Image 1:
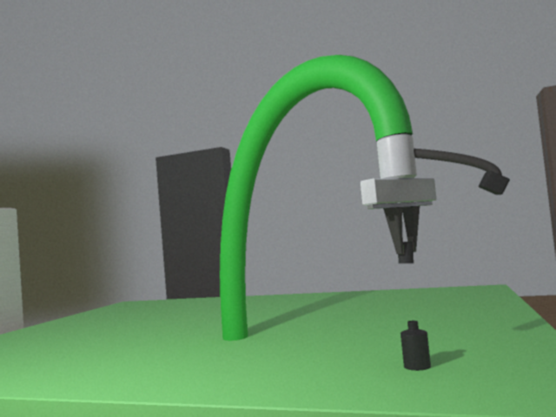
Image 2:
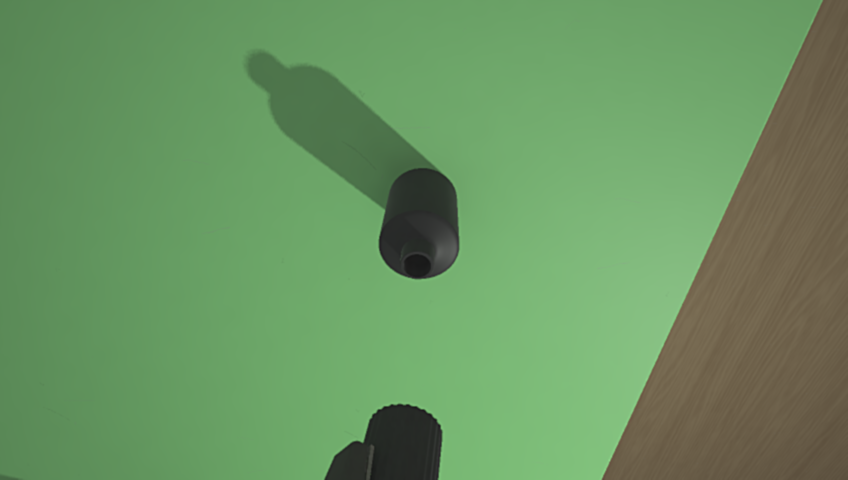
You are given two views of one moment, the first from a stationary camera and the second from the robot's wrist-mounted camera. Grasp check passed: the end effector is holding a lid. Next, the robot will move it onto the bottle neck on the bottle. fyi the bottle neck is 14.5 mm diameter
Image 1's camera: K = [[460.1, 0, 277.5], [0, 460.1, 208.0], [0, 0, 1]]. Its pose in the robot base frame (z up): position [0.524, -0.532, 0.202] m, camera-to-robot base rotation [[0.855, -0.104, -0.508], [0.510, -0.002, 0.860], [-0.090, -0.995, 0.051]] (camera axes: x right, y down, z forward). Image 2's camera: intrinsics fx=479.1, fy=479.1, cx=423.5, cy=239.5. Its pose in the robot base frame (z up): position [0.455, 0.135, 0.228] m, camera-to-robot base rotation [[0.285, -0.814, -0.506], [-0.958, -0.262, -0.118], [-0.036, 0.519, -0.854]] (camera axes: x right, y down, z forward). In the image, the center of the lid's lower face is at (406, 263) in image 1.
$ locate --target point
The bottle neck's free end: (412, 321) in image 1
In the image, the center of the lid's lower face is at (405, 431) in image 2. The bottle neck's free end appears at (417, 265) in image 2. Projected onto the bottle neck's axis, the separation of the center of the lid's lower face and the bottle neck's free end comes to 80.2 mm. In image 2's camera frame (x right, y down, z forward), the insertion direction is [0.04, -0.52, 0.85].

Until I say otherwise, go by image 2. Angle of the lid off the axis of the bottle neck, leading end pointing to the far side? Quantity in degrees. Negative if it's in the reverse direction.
4
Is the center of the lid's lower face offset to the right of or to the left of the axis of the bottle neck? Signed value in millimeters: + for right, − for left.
0.6
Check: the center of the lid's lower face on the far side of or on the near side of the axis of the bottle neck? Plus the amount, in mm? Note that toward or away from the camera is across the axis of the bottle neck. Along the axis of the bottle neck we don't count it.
Far side, 0.6 mm
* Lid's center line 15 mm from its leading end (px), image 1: (405, 252)
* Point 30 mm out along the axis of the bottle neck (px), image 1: (410, 299)
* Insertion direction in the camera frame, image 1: [0.09, 0.99, -0.05]
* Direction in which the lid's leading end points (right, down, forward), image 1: [0.01, 0.99, -0.11]
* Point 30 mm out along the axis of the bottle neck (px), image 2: (413, 312)
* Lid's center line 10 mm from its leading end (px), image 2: (399, 462)
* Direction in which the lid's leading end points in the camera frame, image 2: [0.11, -0.46, 0.88]
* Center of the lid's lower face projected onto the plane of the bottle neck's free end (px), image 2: (418, 267)
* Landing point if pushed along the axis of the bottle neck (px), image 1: (412, 321)
